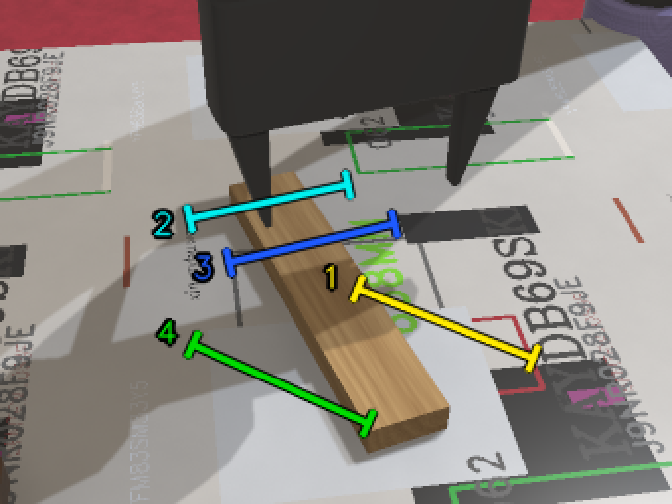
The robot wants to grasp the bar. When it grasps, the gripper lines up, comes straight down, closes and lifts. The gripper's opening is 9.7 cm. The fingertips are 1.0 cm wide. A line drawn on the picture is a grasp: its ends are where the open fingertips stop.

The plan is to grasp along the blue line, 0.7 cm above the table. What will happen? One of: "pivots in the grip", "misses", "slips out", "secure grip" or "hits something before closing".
secure grip
